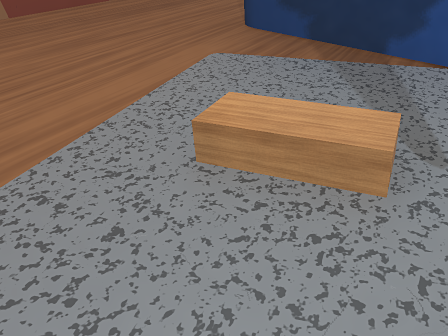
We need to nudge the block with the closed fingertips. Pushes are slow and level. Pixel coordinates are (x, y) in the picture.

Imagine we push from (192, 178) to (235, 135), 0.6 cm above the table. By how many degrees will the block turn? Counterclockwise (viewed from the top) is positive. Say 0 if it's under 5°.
-26
